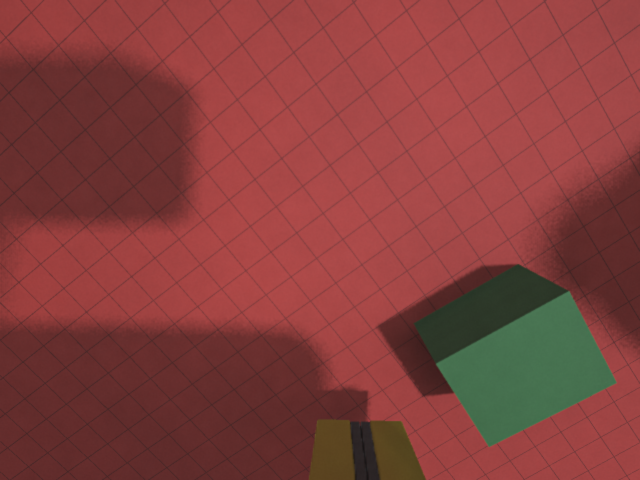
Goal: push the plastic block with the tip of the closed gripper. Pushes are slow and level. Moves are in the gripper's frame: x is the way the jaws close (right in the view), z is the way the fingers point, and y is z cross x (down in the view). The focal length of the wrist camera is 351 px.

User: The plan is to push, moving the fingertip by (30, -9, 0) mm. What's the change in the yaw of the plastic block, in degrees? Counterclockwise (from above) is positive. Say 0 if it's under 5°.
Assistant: 34

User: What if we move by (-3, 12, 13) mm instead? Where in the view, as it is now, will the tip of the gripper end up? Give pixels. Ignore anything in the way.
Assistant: (344, 438)
